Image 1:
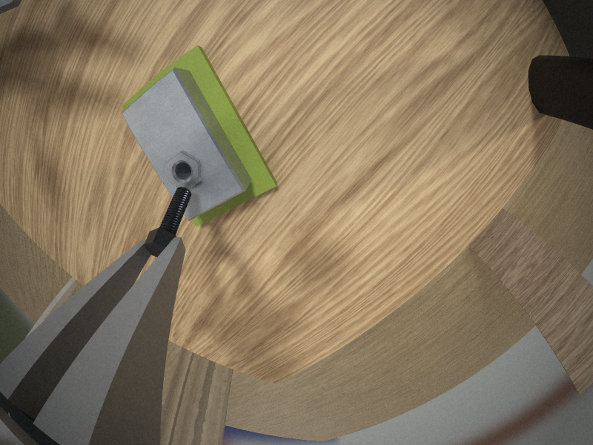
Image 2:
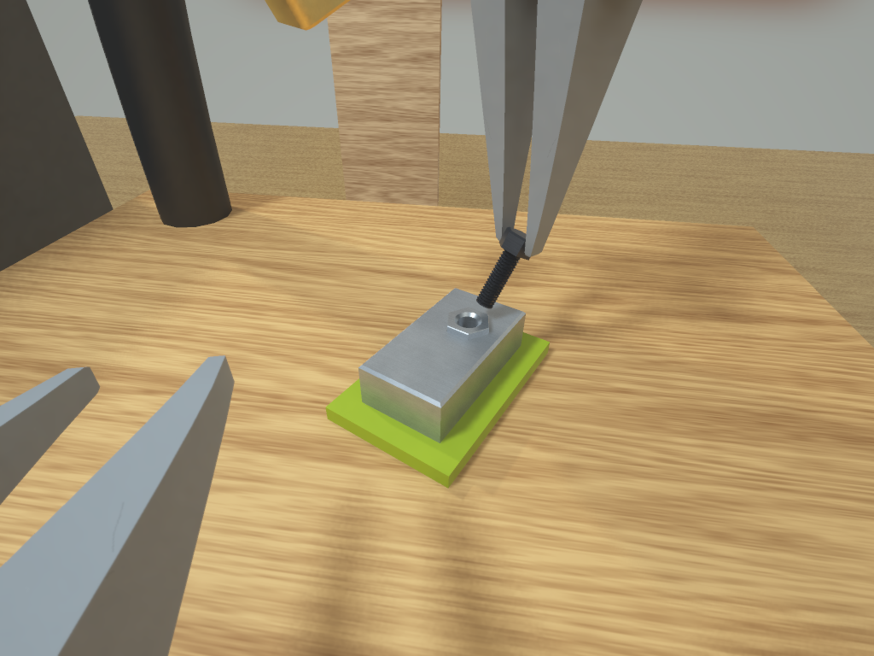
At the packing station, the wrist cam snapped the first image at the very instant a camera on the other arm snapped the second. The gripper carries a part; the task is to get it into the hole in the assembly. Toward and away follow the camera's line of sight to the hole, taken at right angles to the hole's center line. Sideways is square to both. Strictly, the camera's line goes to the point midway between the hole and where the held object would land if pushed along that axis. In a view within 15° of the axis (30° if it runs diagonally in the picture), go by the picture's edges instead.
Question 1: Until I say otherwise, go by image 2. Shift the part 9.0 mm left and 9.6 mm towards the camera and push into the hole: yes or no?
No. Swing the part's back end 23° left and 12° towards the camera, pivoting on its tip. Then make that move, and guide it straight in.
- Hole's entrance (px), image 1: (182, 171)
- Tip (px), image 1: (184, 192)
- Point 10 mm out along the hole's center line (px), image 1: (176, 176)
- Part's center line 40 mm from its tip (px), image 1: (164, 240)
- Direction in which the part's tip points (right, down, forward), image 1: [0.06, -0.81, 0.59]
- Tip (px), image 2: (483, 304)
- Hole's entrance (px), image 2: (468, 319)
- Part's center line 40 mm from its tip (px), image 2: (515, 248)
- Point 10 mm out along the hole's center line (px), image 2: (469, 306)
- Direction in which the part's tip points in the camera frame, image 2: [-0.42, 0.81, 0.41]
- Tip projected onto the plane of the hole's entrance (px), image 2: (483, 312)
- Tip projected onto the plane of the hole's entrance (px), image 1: (187, 188)
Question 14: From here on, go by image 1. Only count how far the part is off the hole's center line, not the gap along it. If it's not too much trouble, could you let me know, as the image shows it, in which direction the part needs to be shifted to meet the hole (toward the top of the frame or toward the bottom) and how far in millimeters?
Toward the top of the frame, 12.1 mm
